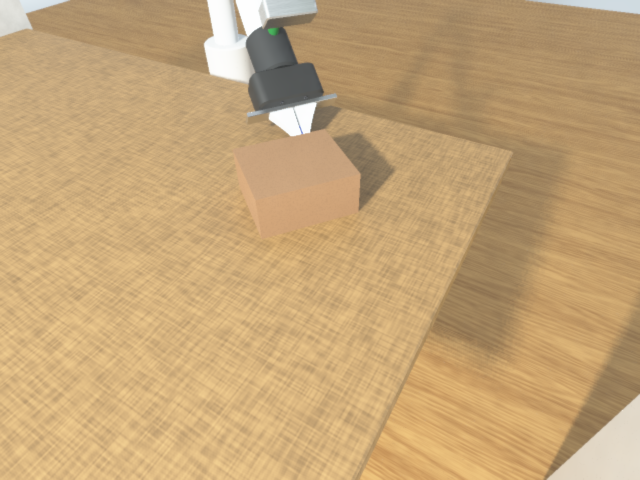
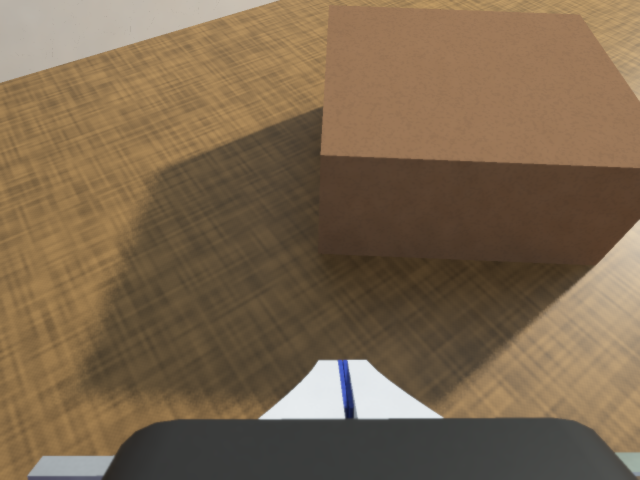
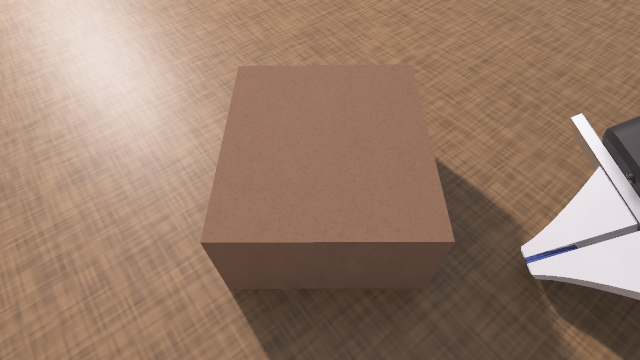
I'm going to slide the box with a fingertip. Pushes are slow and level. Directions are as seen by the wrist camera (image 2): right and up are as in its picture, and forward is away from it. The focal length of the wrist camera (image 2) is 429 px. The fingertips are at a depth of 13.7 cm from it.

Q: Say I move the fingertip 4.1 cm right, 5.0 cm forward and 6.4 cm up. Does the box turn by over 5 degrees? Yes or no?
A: No

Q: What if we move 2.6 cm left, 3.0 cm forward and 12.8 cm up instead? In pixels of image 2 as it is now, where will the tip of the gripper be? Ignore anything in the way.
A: (272, 15)
